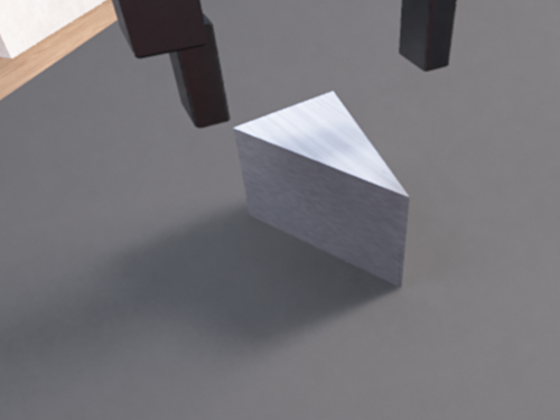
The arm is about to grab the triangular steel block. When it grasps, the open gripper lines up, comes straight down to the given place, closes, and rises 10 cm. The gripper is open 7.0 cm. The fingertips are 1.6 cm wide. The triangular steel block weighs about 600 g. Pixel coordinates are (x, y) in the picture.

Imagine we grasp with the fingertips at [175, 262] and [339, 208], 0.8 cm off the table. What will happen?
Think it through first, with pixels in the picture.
Way in: a finger hits the triangular steel block at [349, 145].
Answer: A finger hits the triangular steel block on the way in.
